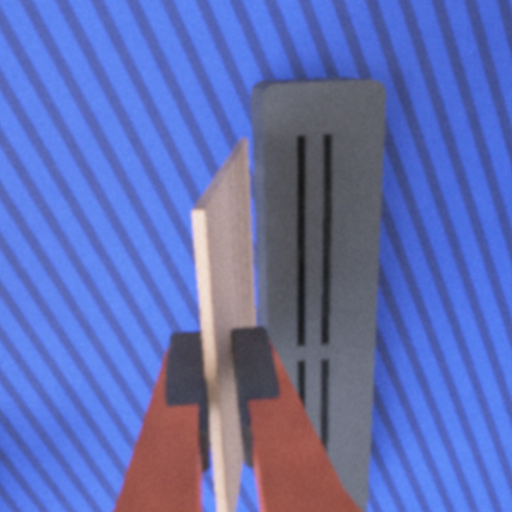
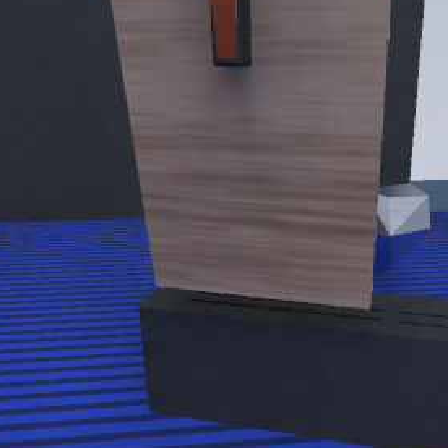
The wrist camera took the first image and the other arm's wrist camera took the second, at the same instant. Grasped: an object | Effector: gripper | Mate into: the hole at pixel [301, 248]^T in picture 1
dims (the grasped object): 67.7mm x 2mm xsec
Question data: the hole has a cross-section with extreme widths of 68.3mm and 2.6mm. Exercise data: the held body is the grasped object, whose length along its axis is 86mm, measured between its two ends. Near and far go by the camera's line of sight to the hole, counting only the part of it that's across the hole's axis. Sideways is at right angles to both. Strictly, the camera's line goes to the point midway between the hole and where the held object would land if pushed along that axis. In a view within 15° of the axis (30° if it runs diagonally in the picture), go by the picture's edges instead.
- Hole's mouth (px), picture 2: (280, 308)
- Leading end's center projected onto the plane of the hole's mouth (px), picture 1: (247, 245)
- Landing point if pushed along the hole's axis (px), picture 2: (259, 328)
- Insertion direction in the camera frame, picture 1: [-0.07, -0.39, 0.92]

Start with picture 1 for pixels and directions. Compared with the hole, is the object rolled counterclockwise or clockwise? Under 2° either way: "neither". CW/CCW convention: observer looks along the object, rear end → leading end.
neither
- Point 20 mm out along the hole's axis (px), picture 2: (280, 252)
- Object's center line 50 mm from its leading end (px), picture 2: (250, 129)

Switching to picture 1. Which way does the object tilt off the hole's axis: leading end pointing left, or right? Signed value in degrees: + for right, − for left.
8.3
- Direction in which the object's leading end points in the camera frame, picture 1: [0.08, -0.41, 0.91]
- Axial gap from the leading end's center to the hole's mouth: 10.7 mm
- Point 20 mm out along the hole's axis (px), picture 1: (311, 266)
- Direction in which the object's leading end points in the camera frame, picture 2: [0.01, 0.87, 0.48]

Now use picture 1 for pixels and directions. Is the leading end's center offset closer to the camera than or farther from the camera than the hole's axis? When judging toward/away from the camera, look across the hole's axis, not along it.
Closer

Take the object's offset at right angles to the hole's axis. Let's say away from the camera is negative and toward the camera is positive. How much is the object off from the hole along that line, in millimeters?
+7.6 mm
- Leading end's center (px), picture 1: (249, 255)
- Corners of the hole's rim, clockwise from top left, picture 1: (296, 137), (305, 136), (305, 344), (298, 345)
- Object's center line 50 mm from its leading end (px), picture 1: (233, 320)
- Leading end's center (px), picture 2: (259, 296)

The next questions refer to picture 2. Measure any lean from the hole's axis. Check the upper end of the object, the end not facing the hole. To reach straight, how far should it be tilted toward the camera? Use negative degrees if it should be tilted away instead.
-8.4°

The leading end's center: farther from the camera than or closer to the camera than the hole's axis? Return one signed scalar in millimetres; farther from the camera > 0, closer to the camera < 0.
-15.9

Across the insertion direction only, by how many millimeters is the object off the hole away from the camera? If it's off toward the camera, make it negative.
-15.9 mm
